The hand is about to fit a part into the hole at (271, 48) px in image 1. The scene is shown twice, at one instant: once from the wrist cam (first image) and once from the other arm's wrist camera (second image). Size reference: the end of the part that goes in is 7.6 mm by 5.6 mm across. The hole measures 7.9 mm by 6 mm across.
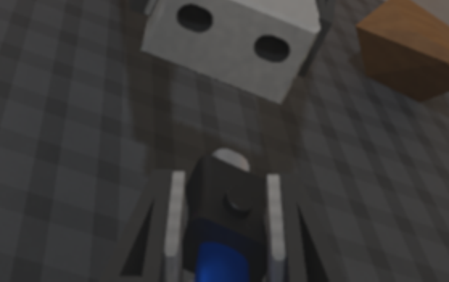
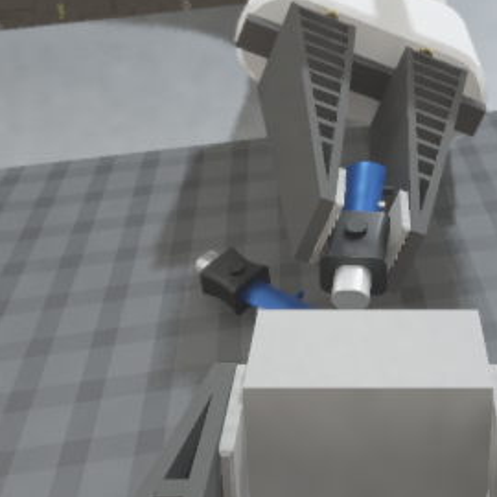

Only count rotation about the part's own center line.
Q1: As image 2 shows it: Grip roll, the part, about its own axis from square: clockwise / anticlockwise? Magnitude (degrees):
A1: 23.1 degrees anticlockwise
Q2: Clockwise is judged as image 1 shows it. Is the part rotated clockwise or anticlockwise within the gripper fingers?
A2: Clockwise
